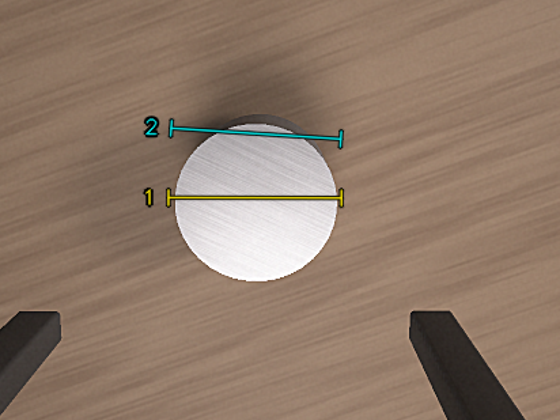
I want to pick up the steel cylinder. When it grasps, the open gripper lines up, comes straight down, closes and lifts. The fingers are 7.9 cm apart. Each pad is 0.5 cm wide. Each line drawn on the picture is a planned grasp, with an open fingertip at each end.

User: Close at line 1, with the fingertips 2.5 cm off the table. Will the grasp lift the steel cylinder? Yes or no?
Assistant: Yes
